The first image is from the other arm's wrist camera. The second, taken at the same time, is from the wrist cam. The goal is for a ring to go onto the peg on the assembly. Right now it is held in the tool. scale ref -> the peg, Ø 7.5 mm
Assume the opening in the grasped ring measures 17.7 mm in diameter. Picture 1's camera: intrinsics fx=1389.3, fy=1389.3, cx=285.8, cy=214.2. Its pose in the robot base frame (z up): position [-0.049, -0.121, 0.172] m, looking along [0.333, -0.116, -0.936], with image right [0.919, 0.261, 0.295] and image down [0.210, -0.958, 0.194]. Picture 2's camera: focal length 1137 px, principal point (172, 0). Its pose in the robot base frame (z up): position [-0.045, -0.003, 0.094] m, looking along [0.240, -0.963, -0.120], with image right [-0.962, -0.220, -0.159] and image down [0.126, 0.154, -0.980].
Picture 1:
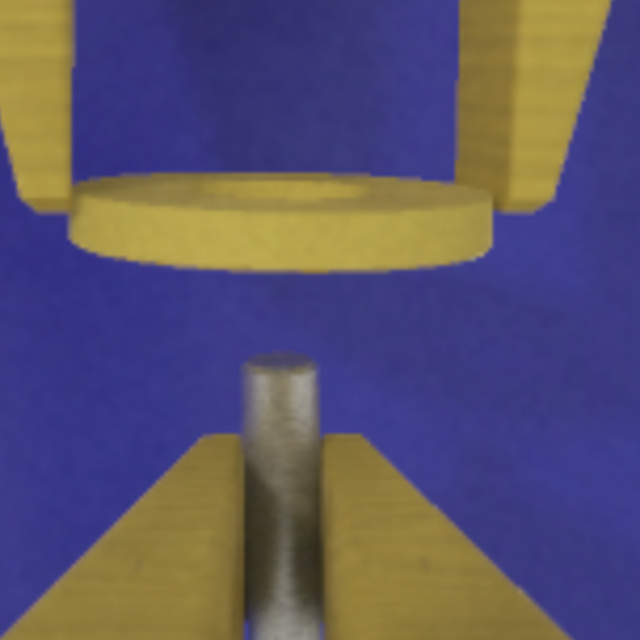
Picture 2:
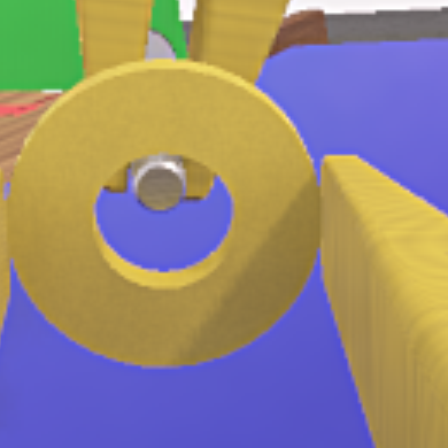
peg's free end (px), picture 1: (279, 360)
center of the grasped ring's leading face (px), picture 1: (280, 240)
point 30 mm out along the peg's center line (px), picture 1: (273, 47)
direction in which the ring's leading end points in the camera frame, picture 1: [-0.02, 0.99, 0.11]
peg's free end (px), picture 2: (160, 188)
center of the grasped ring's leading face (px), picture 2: (164, 207)
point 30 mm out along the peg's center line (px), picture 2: (174, 276)
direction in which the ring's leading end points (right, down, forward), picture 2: [-0.02, -0.20, 0.98]
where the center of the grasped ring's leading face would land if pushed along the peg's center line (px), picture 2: (159, 177)
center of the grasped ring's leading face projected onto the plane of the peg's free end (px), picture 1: (283, 364)
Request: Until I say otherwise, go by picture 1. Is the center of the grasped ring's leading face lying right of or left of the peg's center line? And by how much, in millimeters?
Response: 0 mm
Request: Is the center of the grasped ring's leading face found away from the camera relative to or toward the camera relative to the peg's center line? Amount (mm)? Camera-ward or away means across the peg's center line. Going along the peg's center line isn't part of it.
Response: toward, 2 mm
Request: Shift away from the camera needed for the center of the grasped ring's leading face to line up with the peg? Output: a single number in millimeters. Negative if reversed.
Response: +2
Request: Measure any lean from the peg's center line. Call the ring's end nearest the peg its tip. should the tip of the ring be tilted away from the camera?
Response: yes
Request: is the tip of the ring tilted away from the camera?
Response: no
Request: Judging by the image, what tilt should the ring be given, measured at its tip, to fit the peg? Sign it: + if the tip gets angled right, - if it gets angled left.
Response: 2°
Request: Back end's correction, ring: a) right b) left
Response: b
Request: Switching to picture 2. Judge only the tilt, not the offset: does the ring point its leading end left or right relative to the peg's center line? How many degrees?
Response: right, 3 degrees
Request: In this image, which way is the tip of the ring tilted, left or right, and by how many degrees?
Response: Right, 3 degrees
